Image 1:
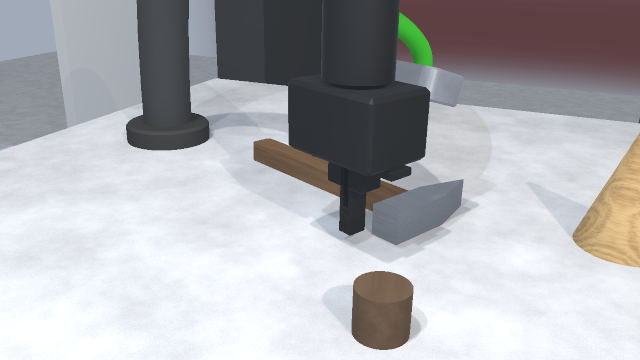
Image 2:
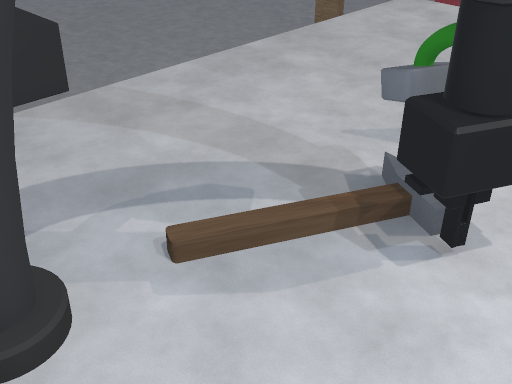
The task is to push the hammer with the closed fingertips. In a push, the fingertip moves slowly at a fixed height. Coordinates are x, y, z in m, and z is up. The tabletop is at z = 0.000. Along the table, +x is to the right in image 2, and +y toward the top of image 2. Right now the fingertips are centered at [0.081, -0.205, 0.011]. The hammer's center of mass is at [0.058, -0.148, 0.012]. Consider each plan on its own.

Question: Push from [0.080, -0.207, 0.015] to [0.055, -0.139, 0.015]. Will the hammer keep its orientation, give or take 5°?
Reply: Yes.

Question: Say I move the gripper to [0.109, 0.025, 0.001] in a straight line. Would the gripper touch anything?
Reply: Yes

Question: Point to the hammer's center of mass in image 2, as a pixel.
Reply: [404, 197]

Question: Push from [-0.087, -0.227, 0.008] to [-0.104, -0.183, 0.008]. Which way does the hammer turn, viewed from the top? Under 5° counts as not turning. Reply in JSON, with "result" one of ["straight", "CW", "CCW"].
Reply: {"result": "CW"}

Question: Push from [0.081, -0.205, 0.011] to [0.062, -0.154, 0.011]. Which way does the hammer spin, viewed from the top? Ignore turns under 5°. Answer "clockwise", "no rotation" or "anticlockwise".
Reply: no rotation

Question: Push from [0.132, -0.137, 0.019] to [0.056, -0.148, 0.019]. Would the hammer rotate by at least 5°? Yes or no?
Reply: No

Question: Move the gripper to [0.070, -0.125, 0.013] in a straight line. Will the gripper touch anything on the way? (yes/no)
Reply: yes

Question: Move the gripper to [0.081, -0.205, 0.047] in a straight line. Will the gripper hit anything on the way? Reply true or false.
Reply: false
